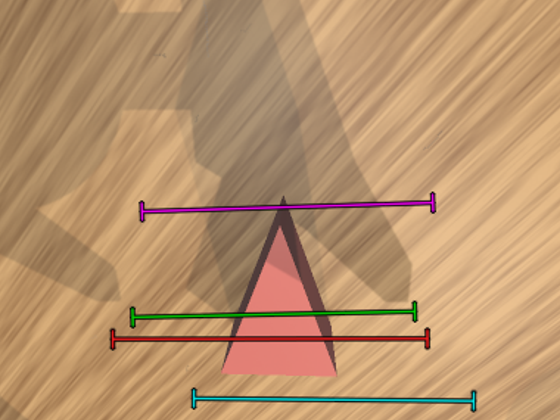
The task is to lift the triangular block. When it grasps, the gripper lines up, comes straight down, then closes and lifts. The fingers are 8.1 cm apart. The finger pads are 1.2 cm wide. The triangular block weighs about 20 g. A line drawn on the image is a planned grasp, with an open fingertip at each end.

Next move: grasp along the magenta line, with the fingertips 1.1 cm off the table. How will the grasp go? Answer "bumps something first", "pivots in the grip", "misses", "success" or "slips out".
success
